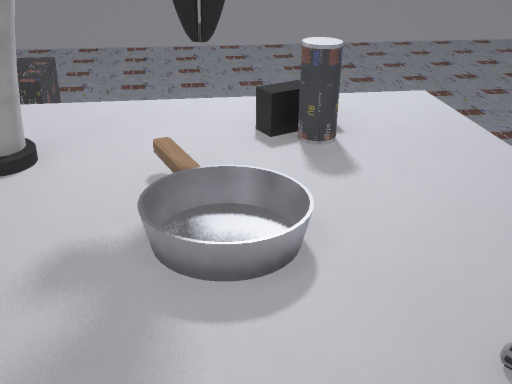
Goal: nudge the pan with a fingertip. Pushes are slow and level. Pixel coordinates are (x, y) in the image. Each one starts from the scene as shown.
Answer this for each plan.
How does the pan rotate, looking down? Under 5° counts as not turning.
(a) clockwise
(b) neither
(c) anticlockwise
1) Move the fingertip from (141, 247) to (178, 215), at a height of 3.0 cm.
a
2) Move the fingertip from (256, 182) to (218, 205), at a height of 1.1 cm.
c
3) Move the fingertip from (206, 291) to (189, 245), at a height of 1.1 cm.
a
